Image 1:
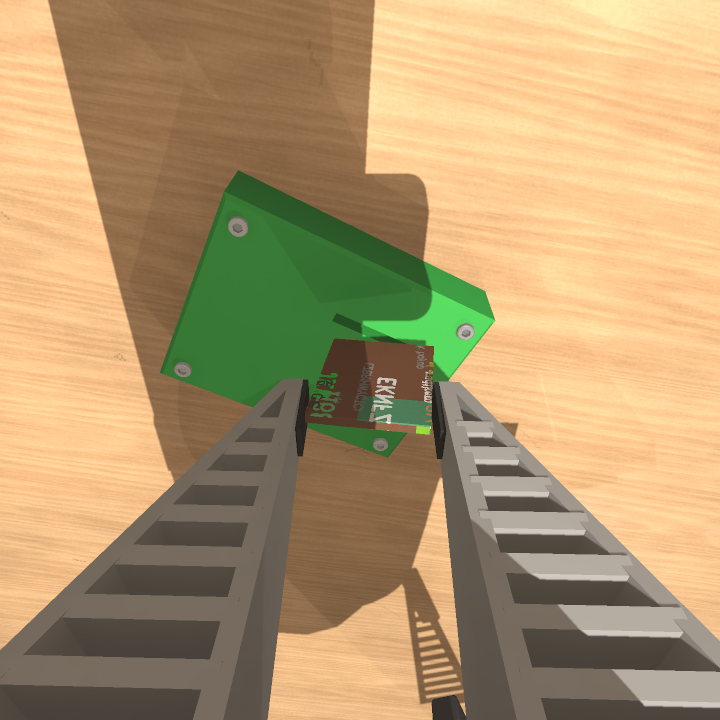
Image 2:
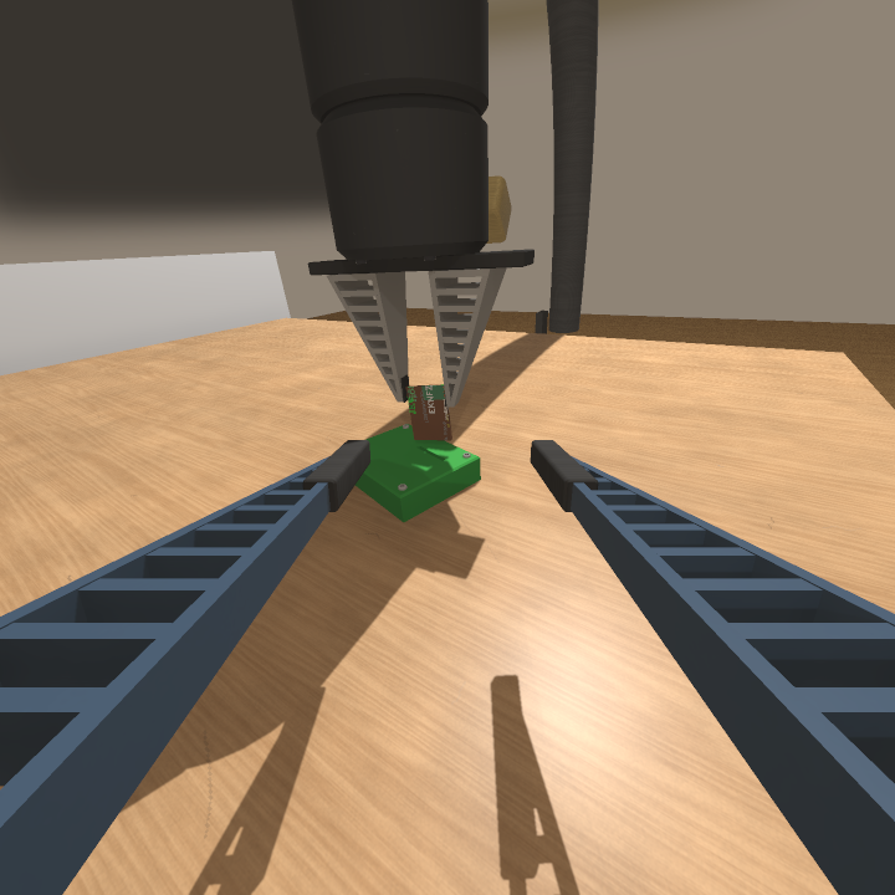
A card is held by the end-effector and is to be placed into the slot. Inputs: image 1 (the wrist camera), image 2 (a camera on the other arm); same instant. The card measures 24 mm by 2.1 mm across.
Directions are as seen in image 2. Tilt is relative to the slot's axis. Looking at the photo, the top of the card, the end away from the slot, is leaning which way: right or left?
left
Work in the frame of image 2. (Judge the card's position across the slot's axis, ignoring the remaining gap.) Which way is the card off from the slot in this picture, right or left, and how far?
Right, 2.2 mm
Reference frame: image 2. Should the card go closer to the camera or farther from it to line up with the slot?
Closer
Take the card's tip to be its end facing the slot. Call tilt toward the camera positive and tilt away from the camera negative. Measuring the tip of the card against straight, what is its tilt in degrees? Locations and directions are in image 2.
+9°
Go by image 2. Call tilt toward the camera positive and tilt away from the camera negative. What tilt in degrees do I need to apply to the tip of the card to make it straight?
-9°
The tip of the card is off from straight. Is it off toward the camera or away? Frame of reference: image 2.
toward
